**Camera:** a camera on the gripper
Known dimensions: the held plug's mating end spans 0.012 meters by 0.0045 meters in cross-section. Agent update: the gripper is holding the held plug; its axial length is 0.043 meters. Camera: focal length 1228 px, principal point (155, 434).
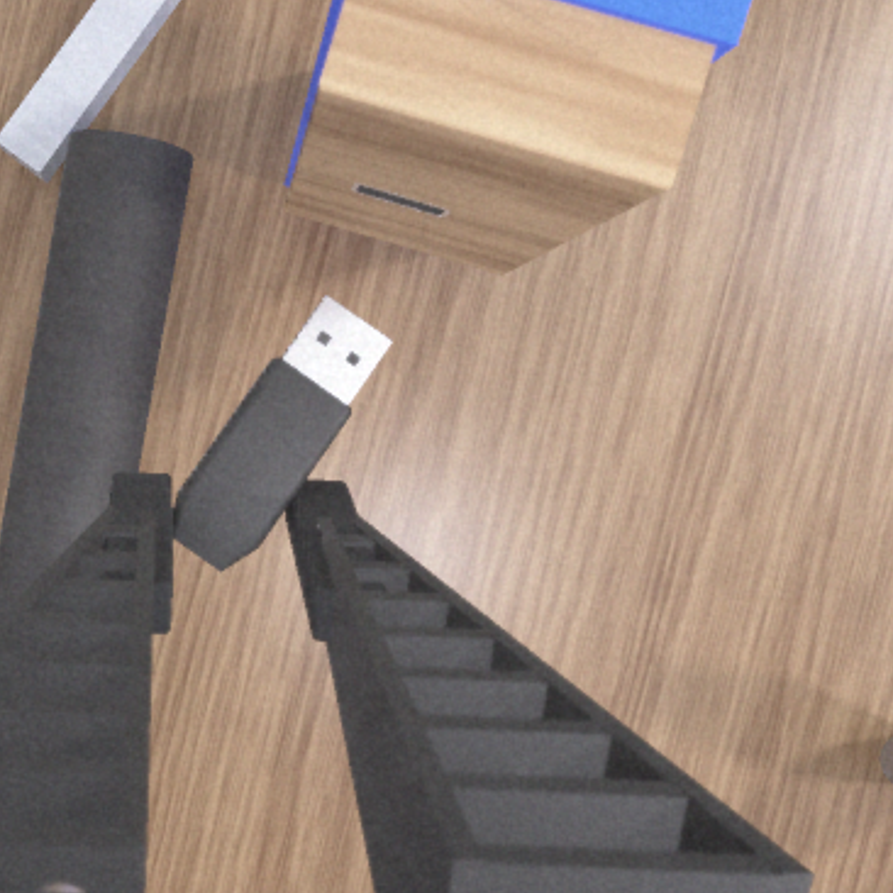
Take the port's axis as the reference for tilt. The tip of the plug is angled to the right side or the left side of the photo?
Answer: It is angled to the right side.
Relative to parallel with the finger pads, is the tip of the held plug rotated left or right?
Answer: right
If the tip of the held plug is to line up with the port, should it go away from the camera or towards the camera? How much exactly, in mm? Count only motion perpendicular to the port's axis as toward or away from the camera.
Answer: towards, 10.1 mm
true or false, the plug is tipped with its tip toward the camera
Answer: false
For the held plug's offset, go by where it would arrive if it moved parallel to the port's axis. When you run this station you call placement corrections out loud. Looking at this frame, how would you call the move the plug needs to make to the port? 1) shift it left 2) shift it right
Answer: 2
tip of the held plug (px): (357, 319)
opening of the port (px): (400, 200)
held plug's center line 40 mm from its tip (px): (204, 539)
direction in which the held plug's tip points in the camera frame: [0.58, -0.81, 0.07]
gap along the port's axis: 16.7 mm
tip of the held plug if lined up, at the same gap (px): (365, 313)
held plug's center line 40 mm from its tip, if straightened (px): (278, 574)
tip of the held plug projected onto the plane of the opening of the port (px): (390, 212)
